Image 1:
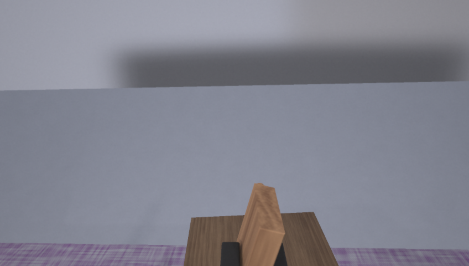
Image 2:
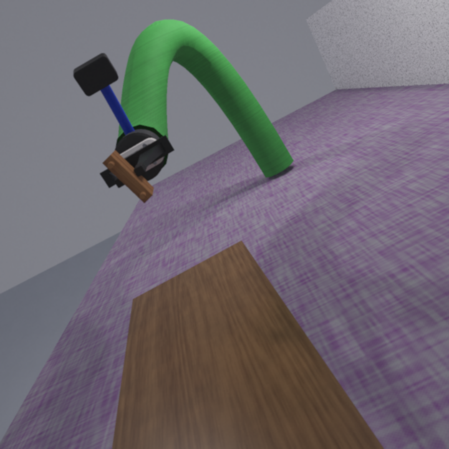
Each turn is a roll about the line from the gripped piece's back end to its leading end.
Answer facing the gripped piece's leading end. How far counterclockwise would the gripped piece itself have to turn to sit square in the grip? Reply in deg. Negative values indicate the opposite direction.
-14
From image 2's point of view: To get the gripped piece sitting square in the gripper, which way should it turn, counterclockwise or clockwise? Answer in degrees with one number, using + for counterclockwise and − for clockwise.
-14
